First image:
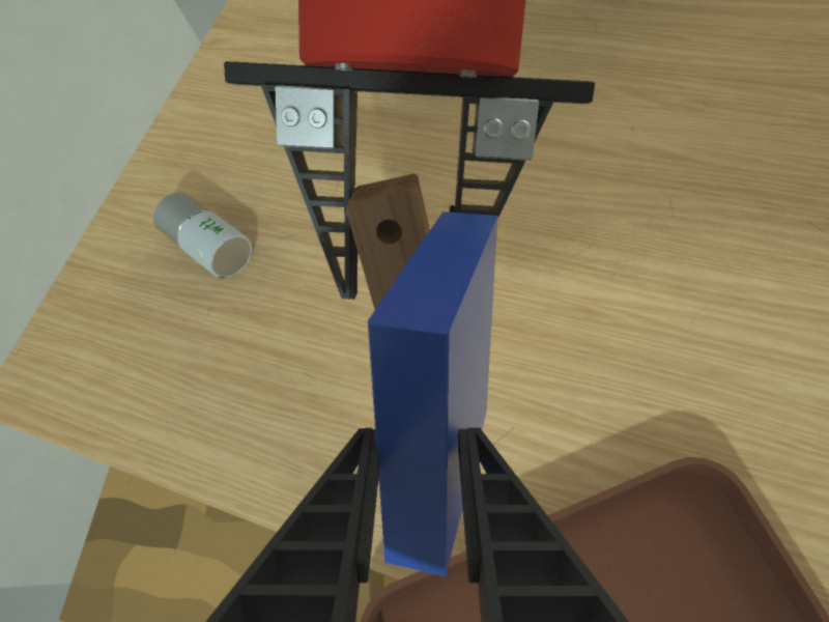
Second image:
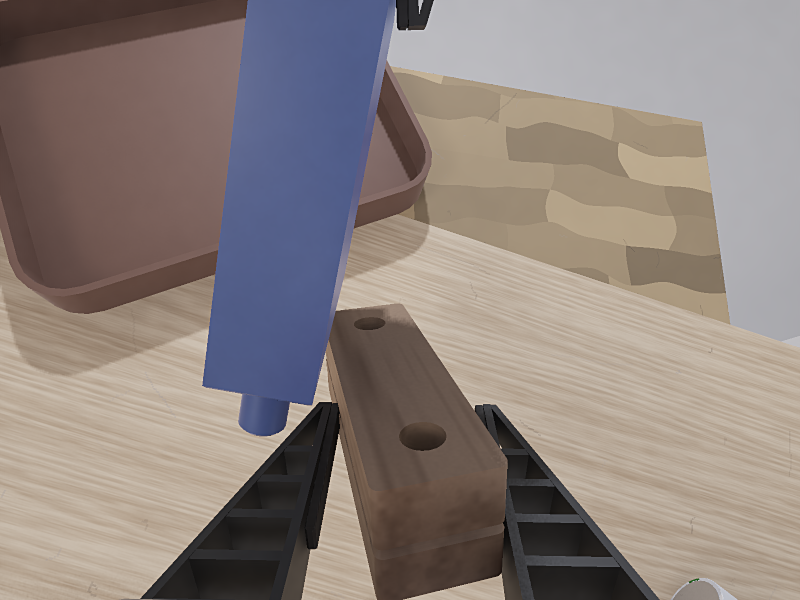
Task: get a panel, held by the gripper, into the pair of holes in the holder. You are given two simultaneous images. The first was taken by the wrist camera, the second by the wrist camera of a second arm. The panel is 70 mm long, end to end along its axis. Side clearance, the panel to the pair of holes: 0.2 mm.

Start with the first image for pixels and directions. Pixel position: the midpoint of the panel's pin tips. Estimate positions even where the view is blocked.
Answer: (472, 304)
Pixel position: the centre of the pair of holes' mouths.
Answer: (406, 302)
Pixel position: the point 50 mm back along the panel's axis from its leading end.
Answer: (434, 404)
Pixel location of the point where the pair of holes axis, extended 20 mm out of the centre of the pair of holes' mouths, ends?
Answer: (404, 332)
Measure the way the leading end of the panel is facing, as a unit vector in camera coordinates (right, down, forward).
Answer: [0.26, -0.48, 0.84]
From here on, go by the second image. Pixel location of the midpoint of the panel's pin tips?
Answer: (287, 361)
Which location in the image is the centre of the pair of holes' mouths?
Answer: (390, 368)
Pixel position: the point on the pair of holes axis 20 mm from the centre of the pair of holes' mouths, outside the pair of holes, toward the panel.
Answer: (386, 275)
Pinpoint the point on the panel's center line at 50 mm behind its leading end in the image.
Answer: (331, 101)
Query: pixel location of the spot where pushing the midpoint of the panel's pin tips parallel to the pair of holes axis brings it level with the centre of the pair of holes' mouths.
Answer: (288, 374)
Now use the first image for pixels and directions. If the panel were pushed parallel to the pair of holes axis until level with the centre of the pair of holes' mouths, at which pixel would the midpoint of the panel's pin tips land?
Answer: (472, 300)
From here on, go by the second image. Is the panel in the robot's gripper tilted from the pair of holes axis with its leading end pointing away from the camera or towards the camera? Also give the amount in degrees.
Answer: towards, 1°
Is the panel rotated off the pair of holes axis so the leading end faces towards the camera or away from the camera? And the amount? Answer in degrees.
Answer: towards, 1°
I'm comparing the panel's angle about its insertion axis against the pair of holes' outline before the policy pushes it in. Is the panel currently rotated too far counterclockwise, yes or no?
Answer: No.
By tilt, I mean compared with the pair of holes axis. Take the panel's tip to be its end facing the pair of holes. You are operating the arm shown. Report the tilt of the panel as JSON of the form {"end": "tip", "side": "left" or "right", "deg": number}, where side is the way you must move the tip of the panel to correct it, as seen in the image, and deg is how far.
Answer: {"end": "tip", "side": "right", "deg": 15}
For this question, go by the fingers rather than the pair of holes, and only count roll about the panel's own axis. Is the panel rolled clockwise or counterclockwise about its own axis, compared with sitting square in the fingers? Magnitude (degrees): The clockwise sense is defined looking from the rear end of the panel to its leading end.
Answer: 0°
